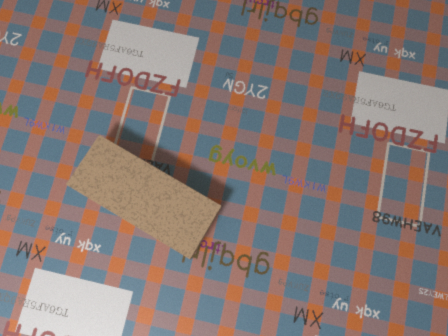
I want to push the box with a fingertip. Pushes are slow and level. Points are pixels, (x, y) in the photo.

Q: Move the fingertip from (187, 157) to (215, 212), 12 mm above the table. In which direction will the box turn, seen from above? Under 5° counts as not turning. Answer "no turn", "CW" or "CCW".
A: CW
